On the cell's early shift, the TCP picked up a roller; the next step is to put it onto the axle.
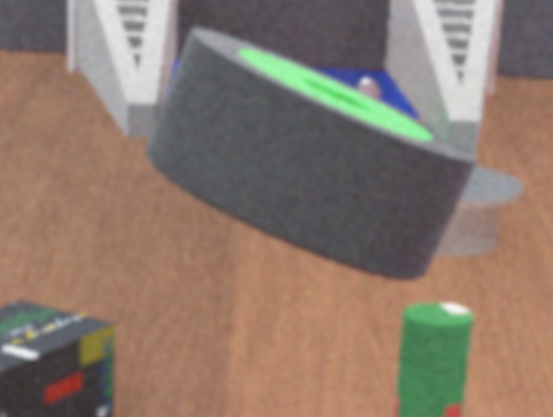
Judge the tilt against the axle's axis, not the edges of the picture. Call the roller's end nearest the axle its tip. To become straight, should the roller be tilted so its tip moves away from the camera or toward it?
It should be tilted so its tip moves away from the camera.
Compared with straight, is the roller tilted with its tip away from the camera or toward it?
It's tilted with its tip toward the camera.
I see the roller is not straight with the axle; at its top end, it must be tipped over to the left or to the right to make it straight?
It must be tipped to the left.
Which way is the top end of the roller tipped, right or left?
It's tipped right.
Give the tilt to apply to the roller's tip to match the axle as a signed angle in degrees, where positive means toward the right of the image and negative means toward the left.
+20°
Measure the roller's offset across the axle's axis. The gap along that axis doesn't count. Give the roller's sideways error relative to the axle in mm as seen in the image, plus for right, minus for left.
-22.1 mm
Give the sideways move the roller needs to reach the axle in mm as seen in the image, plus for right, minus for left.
+22.1 mm
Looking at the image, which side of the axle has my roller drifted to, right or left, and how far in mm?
Left, 22.1 mm
